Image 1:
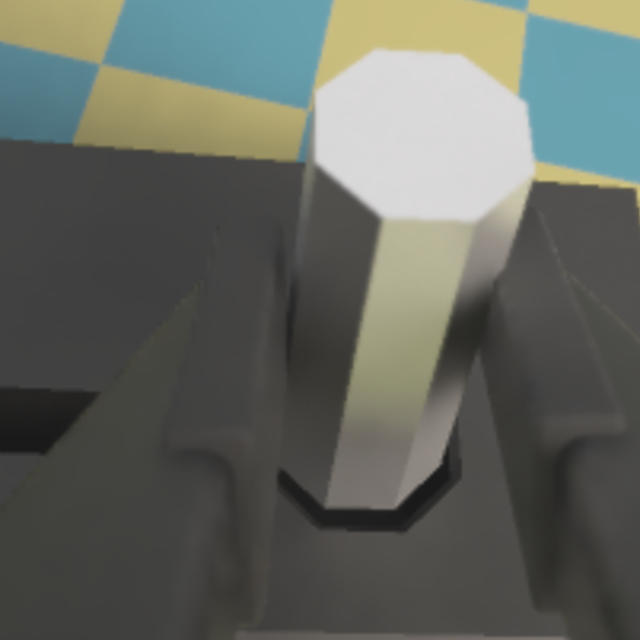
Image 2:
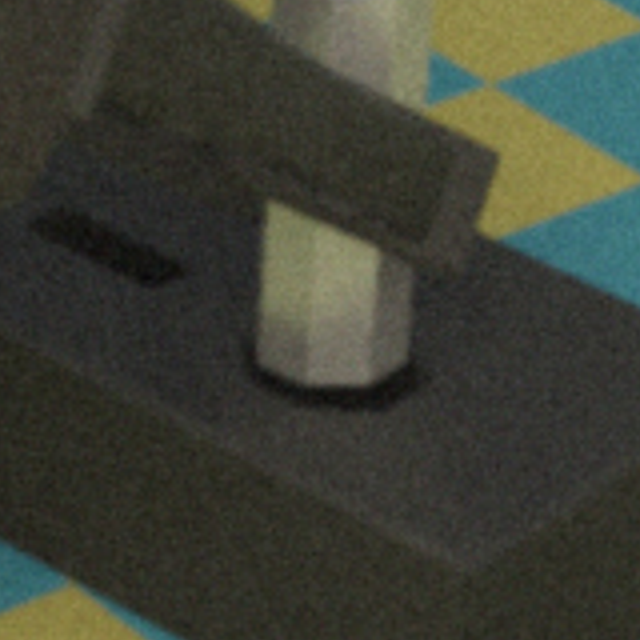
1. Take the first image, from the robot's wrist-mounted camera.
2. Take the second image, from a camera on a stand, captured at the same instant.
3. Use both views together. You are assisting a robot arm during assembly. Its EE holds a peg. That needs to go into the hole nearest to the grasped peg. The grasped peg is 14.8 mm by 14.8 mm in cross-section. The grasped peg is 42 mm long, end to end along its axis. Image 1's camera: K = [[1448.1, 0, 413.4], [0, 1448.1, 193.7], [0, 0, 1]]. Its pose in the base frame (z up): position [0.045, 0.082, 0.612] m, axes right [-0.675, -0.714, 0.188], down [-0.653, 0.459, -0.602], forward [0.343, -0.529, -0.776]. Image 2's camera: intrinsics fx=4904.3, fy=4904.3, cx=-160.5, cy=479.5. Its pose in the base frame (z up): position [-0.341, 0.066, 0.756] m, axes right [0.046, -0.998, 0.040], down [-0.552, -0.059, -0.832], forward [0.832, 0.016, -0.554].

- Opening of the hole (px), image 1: (359, 435)
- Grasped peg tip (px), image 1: (357, 433)
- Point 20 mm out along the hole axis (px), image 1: (398, 318)
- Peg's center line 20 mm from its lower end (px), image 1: (383, 312)
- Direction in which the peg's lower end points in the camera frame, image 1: [-0.14, 0.61, 0.78]
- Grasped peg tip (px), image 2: (329, 347)
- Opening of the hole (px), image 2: (335, 360)
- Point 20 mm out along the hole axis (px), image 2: (354, 188)
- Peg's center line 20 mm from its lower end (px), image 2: (340, 171)
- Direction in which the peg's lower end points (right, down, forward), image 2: [-0.01, 0.85, 0.52]
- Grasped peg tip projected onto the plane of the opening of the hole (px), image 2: (327, 360)
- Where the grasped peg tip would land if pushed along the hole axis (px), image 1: (354, 441)
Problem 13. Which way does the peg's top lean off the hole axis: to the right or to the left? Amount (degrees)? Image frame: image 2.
2 deg left
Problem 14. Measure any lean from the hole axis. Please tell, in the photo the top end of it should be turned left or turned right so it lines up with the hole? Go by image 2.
right
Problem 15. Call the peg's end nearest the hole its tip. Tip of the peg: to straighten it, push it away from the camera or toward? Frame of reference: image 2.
Away
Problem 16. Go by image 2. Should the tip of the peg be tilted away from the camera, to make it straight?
Yes
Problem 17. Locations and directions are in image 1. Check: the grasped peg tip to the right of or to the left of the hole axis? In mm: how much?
0 mm
